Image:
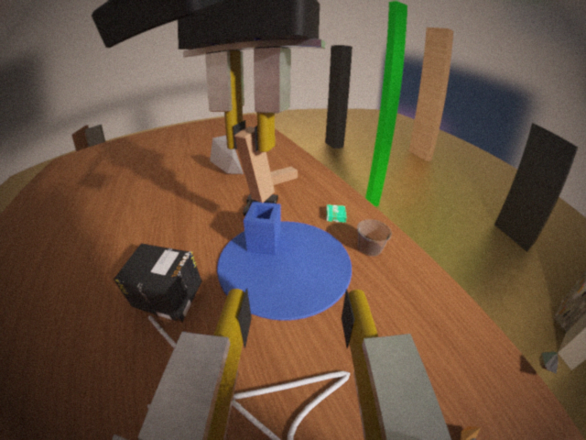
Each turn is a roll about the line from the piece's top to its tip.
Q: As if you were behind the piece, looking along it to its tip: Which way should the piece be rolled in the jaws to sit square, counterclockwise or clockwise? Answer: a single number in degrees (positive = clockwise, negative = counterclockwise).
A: -18.4
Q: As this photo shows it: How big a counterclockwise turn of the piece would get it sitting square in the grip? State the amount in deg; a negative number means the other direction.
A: +18.4
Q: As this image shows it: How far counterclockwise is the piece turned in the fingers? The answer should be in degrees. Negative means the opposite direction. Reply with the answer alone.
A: -18.4
